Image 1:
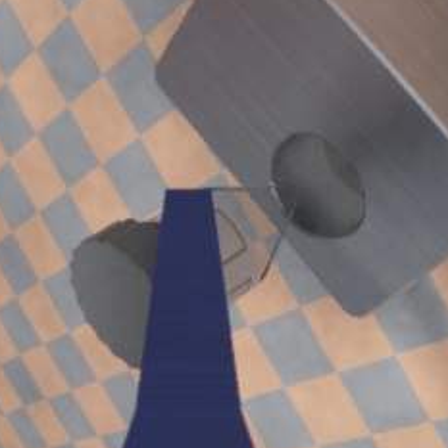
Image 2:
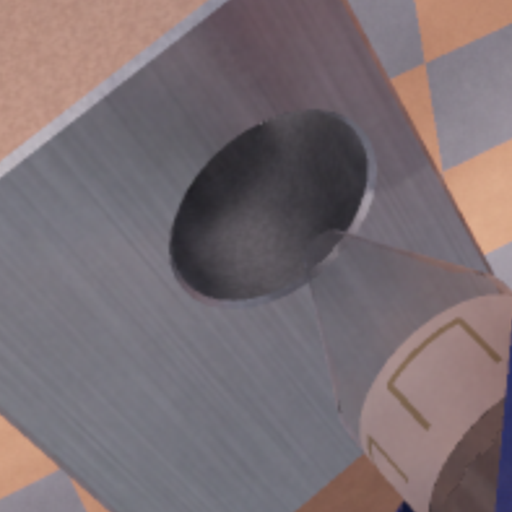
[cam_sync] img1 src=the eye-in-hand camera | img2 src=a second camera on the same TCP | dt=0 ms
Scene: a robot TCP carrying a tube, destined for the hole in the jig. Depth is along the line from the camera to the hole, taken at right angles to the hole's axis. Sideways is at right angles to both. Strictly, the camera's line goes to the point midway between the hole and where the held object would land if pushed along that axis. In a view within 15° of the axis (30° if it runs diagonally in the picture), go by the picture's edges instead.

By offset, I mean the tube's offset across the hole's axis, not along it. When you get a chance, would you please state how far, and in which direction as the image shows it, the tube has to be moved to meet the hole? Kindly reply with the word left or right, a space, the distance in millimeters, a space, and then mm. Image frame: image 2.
left 1 mm
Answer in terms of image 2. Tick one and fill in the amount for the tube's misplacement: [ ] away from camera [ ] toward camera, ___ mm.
Away from camera, 2 mm
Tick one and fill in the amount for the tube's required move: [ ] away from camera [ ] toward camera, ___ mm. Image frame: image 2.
Toward camera, 2 mm
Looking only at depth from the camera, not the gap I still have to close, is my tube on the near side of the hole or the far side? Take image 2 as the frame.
It's on the far side.
